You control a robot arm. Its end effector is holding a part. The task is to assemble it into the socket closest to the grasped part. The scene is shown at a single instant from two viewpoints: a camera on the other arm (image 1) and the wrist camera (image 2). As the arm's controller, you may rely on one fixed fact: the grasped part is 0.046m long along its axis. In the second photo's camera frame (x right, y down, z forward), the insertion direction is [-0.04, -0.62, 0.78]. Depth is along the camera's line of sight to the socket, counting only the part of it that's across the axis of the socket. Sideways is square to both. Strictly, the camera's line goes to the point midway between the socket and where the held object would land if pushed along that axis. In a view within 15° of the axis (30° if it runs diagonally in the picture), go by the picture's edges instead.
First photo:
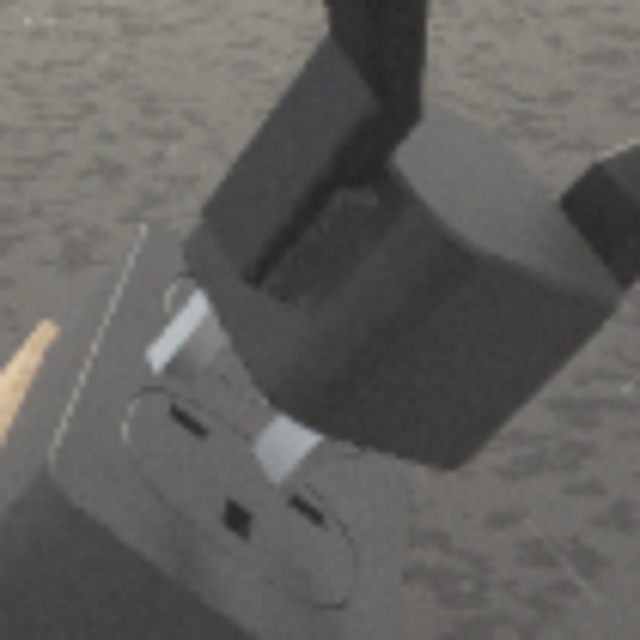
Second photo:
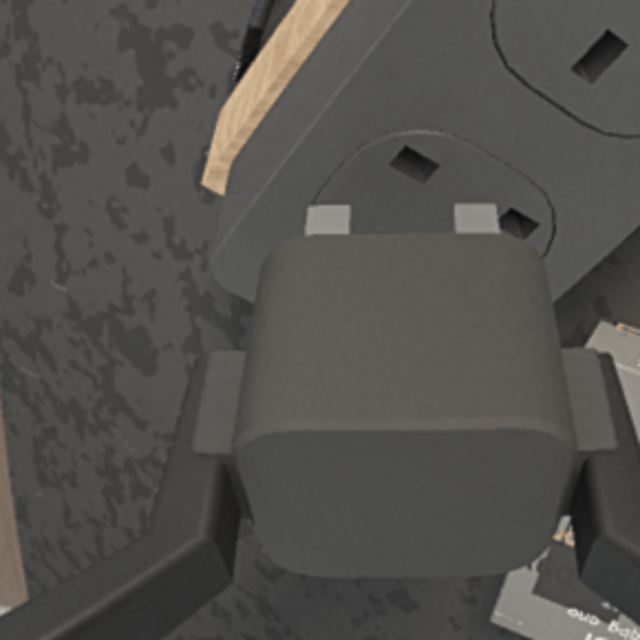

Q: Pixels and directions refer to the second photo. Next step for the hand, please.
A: Tilt the part's tail end 2° right, pivoting on its leading end. Twist it 37° clockwise, as seen from its tail end. Move the part 5 mm right and 3 mm away from the camera. Then push it straight in.
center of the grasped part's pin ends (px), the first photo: (249, 434)
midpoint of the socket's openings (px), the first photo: (242, 495)
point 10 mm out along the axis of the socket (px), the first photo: (288, 447)
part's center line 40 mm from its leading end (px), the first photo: (442, 217)
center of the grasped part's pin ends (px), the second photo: (402, 258)
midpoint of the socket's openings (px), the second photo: (432, 232)
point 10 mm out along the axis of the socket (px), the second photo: (437, 272)
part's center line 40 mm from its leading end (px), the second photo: (404, 472)
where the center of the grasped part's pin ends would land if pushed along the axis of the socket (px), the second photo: (400, 223)
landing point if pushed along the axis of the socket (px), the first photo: (210, 477)
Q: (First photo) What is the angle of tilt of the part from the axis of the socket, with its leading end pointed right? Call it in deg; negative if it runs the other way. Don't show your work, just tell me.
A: 1
